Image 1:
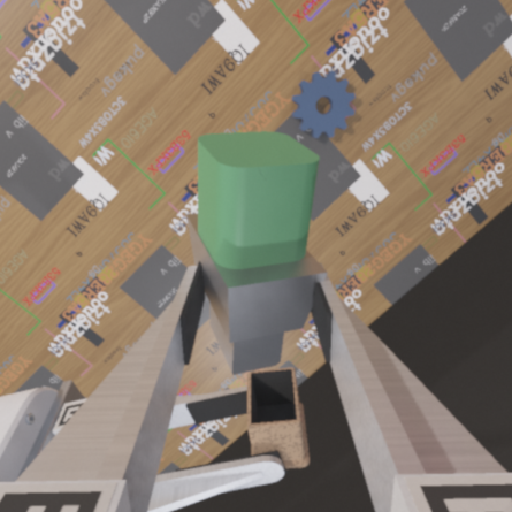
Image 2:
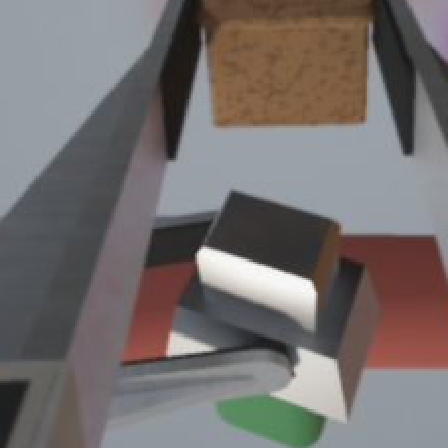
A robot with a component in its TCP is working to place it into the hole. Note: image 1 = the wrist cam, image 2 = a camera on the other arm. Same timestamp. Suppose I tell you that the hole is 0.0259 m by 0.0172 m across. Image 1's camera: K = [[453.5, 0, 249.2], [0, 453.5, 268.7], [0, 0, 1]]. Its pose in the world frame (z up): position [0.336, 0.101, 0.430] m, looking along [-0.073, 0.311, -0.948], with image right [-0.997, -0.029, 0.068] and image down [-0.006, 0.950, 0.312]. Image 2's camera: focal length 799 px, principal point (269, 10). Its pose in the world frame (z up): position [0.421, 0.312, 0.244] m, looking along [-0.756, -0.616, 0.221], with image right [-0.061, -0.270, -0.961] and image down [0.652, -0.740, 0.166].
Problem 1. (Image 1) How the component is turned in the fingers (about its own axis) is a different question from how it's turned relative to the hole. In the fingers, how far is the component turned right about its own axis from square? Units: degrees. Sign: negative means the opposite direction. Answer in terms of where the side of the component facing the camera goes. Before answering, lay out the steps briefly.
Across its tip, its midline runs from (222, 352) to (263, 343)
Square in the fingers, that would run from (221, 347) to (264, 348)
So it's rolled about 20° right
Answer: +20
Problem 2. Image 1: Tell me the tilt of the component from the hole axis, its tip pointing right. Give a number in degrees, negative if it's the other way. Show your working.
Tip at (243, 347)
50 mm back along its center line: (251, 218)
If it were straight, that would be at (217, 219)
The difference has a component of 33.7 px right
At about 3.43 px/mm, that's 33.7 / 3.43 = 9.8 mm
Its tail end leans asin(9.8 / 50) = 11° that way, so its tip points left
Answer: -11
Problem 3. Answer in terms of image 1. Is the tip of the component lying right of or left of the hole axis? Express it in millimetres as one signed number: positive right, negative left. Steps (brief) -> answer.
Tip at (243, 347), hole at (272, 394)
Gap along the axis ≈ 29.7 mm
Pushed straight in, it lands at (254, 405)
Its miss has a component of 19.6 px left
Scale that way ≈ 2.58 px/mm
Offset = 19.6 / 2.58 = 7.6 mm
Answer: -7.6
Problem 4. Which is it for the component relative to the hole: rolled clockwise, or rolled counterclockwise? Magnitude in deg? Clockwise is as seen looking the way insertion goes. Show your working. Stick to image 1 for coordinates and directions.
Across its tip, its midline runs from (222, 352) to (263, 343)
Matched to the hole, that would run from (221, 346) to (264, 348)
So it's rolled about 21° counterclockwise
Answer: counterclockwise, 21°
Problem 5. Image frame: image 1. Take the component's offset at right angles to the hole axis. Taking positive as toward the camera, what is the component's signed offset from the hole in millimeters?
+3.8 mm
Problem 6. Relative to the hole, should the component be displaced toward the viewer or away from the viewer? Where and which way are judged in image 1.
Away from the viewer
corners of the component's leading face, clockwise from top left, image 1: (212, 331), (251, 324), (275, 365), (233, 375)
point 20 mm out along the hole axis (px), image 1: (266, 357)
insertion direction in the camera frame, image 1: [0.14, 0.84, 0.52]
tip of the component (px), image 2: (269, 232)
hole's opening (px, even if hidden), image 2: (288, 95)
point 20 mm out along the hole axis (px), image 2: (290, 173)
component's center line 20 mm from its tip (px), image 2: (272, 283)
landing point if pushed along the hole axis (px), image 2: (263, 118)
